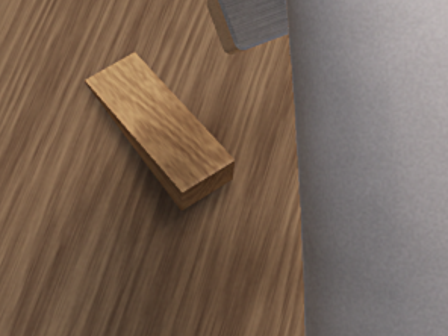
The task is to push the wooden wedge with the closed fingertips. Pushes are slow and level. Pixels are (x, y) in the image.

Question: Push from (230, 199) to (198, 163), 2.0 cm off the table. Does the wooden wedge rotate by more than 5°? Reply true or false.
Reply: false
